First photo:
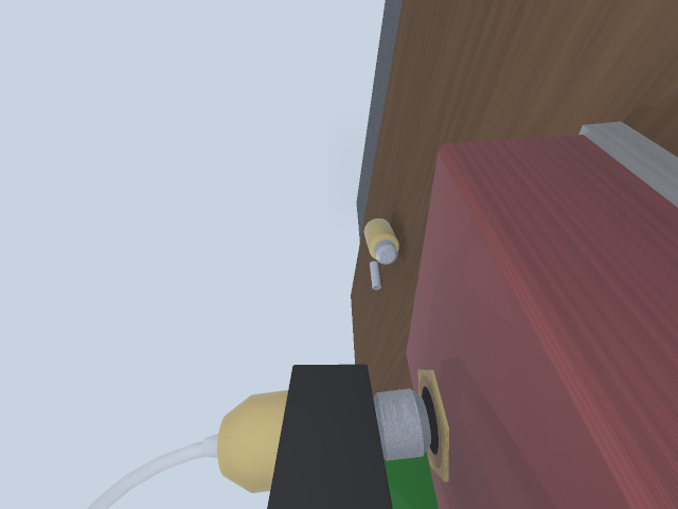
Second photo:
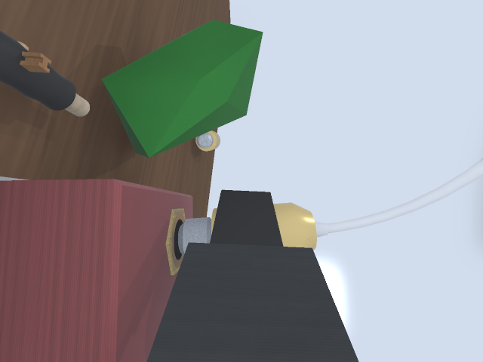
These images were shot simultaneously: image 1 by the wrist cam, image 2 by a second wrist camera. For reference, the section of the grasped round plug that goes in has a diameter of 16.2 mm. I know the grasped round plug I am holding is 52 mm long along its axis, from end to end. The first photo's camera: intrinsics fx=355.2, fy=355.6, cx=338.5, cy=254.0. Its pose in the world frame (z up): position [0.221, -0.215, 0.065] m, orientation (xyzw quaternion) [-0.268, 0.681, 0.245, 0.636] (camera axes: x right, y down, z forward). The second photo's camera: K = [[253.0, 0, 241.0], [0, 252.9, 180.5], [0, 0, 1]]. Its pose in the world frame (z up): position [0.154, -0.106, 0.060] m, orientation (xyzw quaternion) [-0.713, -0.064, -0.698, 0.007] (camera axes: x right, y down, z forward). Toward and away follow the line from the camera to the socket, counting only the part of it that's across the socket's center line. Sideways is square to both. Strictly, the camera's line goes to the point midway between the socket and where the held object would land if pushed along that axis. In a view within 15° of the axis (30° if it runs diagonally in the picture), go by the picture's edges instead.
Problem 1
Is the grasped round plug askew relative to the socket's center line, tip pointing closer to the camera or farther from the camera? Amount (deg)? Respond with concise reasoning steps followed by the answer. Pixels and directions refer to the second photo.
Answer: If it were straight, the grasped round plug would be seen about 76° from end-on
It's seen about 74° from end-on
Its tail end leans 76 - 74 = 2° closer to the camera, so its tip points farther from the camera
Final answer: 2° farther
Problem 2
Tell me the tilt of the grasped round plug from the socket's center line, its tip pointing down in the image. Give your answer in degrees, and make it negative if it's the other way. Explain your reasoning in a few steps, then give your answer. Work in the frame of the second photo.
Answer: Tip at [182, 239]
50 mm back along its center line: [305, 230]
If it were straight, that would be at [305, 237]
The difference has a component of 7.4 px up in the image
At about 2.54 px/mm, that's 7.4 / 2.54 = 2.9 mm
Its tail end leans asin(2.9 / 50) = 3° that way, so its tip points down in the image
Final answer: 3
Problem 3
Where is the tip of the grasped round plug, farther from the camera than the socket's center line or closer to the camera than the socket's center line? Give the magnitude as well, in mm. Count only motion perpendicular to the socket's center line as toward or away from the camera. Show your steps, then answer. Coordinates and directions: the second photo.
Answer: The second photo: tip at [182, 239], socket at [179, 239]
The first photo: tip at [425, 420], socket at [429, 419]
Let g be the gap along the axis, d the offset away from the second photo's camera, and s the offset downward in the second photo
s ≈ 0.0 mm
In the second photo it looks 1.1 mm out along the axis: 0.97 g + 0.25 d = 1.1
In the first photo it looks 0.1 mm across the axis (down is positive): -0.97 d - 0.26 s = 0.1
Solving: g = 1.2 mm, d = -0.1 mm
Final answer: 0.1 mm closer
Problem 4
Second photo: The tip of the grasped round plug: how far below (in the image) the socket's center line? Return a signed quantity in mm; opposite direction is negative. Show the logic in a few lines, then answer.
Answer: Tip at [182, 239], socket at [179, 239]
Gap along the axis ≈ 1.2 mm
Pushed straight in, it lands at [179, 239]
Its miss has a component of 0.0 px down in the image
Scale that way ≈ 2.52 px/mm
Offset = 0.0 / 2.52 = 0.0 mm
Final answer: 0.0
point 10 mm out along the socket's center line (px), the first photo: [391, 421]
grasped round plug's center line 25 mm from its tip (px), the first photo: [330, 431]
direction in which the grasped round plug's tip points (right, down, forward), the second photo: [-1.00, 0.08, 0.04]
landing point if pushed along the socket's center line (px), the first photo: [429, 419]
